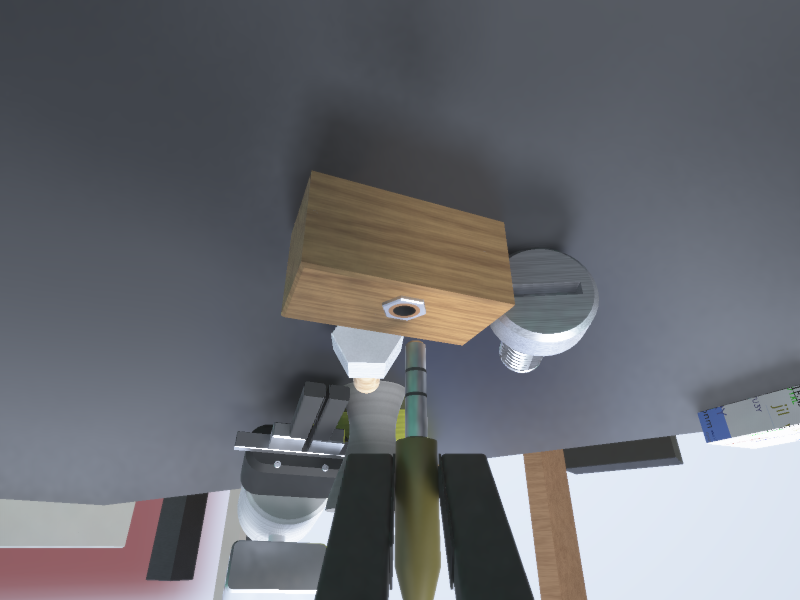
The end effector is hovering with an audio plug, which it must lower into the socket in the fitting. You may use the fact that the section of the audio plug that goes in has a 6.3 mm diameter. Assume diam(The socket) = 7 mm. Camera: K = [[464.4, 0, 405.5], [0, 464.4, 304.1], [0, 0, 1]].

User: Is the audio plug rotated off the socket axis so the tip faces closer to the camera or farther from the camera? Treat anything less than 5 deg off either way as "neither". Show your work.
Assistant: If it were straight, the audio plug would be seen about 67° from end-on
It's seen about 67° from end-on
Its back end leans 67 - 67 = 0°
Answer: neither
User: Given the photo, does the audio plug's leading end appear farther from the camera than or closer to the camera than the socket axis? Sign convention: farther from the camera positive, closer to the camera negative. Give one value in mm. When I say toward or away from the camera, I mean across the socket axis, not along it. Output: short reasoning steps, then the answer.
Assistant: Tip at (415, 343), socket at (404, 310)
Gap along the axis ≈ 7.5 mm
Pushed straight in, it lands at (414, 321)
Its miss has a component of 10.7 px farther from the camera
Scale that way ≈ 1.44 px/mm
Offset = 10.7 / 1.44 = 7.4 mm
Answer: +7.4
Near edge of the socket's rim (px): (404, 305)
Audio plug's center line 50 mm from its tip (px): (417, 520)
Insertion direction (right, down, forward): [-0.01, -0.88, 0.47]
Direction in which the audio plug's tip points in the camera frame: [0.00, -0.88, 0.47]
